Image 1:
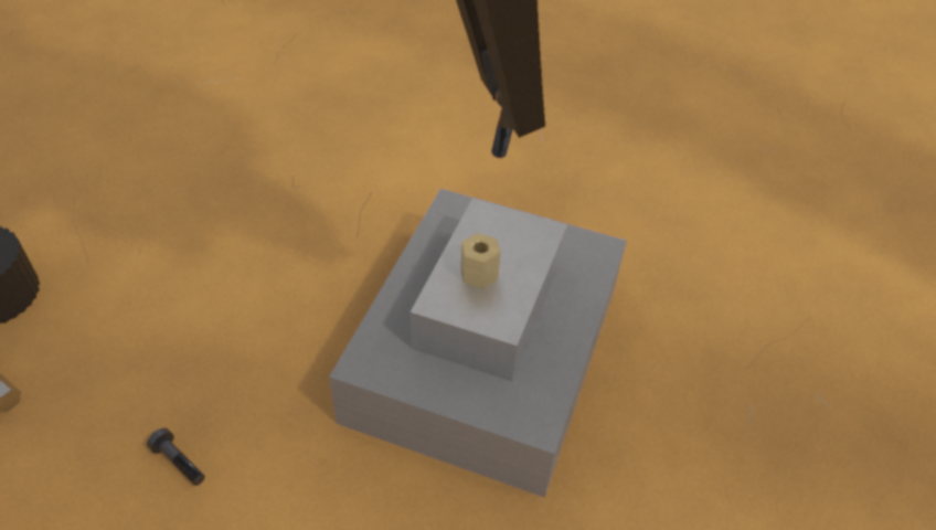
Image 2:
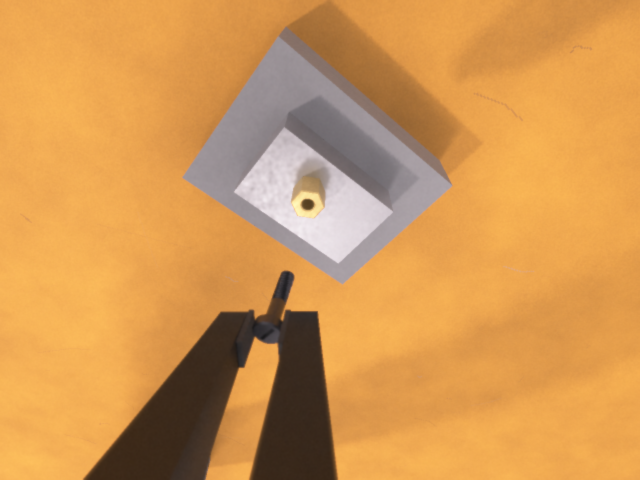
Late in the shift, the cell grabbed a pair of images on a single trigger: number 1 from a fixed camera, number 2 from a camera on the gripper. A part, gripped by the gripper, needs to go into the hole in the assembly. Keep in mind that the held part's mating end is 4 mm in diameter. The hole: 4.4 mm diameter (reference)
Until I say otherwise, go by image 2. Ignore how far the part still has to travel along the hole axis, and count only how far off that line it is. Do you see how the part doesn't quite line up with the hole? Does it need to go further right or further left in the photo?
It needs to go further right.
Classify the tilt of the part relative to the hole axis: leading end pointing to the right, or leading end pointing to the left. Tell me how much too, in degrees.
7° right
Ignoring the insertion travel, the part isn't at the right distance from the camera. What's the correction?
Bring it closer to the camera.
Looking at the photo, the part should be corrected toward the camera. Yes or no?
Yes
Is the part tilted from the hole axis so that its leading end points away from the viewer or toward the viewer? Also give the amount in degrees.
5° toward
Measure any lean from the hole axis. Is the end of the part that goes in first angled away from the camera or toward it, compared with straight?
toward
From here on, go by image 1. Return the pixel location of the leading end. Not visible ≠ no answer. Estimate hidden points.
(498,153)
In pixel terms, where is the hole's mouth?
(480,246)
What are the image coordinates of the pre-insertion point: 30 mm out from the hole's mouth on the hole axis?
(486,164)
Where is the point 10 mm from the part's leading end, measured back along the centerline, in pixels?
(505,123)
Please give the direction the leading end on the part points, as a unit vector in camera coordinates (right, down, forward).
[-0.14, 0.58, 0.80]
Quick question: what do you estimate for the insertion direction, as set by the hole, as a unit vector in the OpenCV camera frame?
[-0.03, 0.67, 0.74]
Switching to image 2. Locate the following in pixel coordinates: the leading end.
(287,275)
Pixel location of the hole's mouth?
(307,205)
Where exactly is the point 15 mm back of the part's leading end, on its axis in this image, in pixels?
(273,317)
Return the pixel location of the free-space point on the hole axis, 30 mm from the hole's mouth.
(301,257)
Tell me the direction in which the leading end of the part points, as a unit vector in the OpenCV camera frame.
[0.19, -0.60, 0.78]
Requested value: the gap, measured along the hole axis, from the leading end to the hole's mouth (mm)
36.0
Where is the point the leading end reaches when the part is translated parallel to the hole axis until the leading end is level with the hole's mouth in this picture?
(298,209)
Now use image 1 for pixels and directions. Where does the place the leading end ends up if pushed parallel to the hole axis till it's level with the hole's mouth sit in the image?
(490,253)
